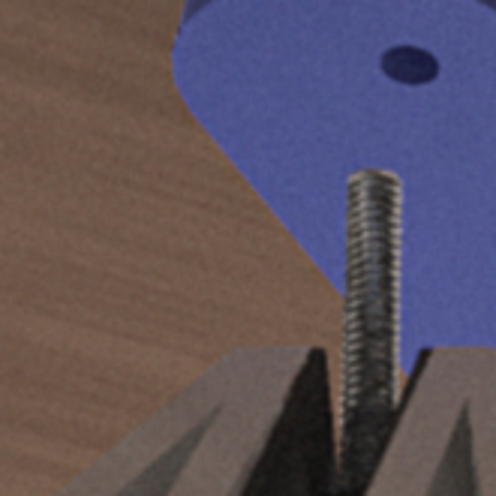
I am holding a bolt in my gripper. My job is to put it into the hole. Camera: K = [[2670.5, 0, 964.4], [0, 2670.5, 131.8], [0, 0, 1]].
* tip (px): (374, 180)
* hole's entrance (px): (409, 65)
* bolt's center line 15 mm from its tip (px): (369, 432)
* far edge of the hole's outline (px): (406, 84)
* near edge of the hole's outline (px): (413, 46)
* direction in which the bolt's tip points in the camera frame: [-0.10, -0.85, 0.52]
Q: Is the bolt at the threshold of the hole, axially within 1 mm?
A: no
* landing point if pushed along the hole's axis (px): (395, 64)
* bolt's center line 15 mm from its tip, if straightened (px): (331, 410)
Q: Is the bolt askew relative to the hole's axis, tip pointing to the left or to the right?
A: left
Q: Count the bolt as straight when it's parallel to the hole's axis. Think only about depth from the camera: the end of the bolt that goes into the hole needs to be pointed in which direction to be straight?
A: Away from the camera
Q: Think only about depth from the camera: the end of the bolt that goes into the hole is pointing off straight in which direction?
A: Toward the camera
